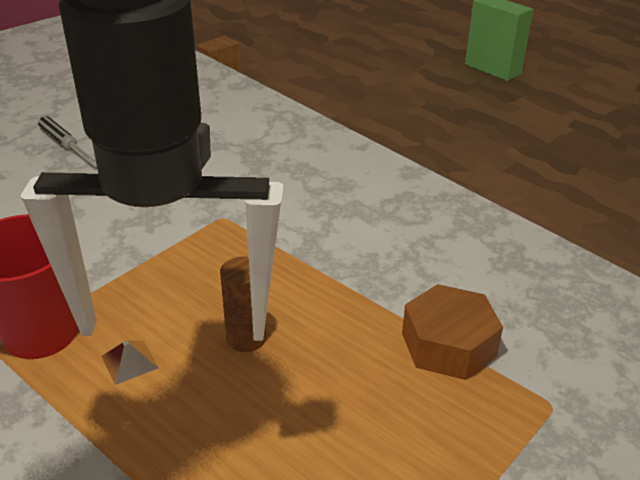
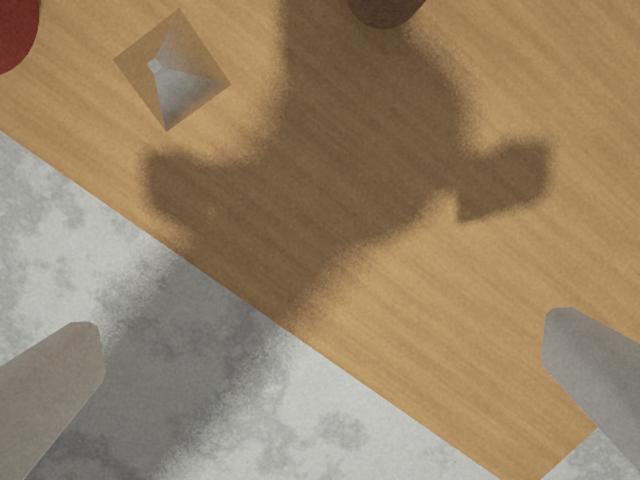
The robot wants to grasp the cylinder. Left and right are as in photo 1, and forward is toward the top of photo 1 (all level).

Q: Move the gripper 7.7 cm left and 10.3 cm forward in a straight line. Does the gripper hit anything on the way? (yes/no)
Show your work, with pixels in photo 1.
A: Path of the gripper's tip: (174, 331) to (95, 236)
Height above the table: 10.9 cm to 10.9 cm
Nothing is in the way.
Answer: no
